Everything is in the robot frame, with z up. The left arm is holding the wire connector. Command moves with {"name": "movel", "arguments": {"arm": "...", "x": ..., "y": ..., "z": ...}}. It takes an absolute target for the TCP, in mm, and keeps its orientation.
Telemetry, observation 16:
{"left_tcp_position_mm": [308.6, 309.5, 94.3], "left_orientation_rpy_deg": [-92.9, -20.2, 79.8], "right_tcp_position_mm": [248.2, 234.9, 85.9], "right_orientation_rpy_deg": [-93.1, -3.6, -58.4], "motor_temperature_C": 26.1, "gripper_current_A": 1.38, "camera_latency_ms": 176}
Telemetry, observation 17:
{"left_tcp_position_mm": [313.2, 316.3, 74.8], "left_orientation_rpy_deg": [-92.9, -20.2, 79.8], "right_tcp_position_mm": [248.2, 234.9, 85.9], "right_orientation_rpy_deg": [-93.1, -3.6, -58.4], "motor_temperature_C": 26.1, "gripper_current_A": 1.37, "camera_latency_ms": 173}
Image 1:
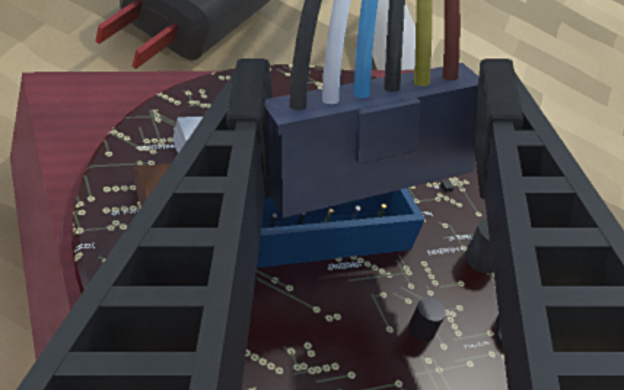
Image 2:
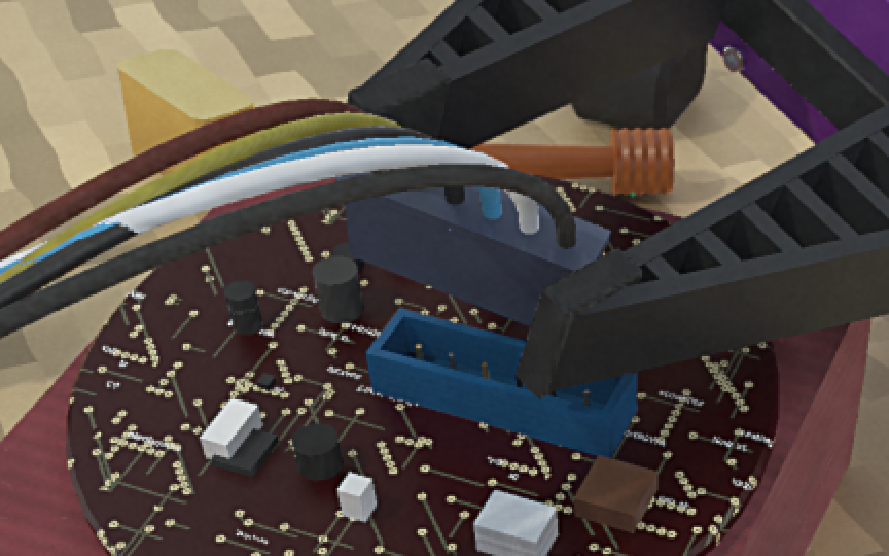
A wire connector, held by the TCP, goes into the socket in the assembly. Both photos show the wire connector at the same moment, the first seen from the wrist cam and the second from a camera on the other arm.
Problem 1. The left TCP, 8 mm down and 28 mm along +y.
{"name": "movel", "arguments": {"arm": "left", "x": 313.2, "y": 344.3, "z": 66.8}}
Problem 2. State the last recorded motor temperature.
26.1 C
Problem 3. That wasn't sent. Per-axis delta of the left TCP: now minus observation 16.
[4.6, 6.8, -19.5]
